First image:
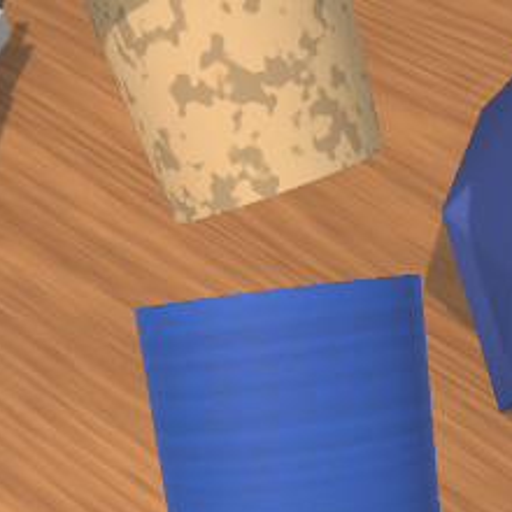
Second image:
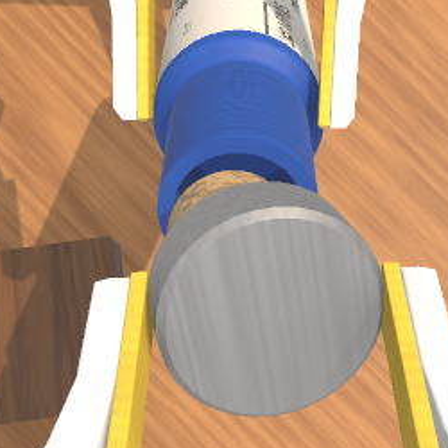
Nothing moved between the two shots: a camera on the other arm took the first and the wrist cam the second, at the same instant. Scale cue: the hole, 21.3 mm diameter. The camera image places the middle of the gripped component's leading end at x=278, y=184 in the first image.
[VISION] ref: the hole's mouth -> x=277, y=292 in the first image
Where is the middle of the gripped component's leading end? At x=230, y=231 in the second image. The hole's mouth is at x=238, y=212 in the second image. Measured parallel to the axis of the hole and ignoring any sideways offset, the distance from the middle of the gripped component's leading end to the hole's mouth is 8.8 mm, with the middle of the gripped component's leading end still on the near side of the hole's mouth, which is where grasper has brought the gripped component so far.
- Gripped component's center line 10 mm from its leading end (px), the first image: x=238, y=58
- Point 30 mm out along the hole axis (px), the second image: x=238, y=329

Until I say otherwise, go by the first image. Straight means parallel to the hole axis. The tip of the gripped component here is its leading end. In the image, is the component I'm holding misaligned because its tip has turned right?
Yes

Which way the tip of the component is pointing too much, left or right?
It points too much to the right.

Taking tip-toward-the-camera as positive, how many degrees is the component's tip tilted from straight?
-10.2 degrees

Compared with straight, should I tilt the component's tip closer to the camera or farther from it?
Closer to the camera.
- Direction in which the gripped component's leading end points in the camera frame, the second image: [-0.23, -0.50, 0.84]

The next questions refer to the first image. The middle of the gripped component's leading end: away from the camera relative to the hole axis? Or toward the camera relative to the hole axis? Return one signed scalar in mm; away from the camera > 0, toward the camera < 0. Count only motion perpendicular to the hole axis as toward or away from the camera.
-2.0

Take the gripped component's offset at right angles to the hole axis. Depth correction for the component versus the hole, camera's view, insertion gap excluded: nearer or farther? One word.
farther
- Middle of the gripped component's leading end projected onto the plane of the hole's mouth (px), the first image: x=290, y=290
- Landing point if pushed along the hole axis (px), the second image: x=230, y=202
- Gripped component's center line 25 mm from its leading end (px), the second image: x=266, y=305

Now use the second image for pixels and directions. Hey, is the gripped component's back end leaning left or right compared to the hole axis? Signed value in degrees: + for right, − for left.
11.3
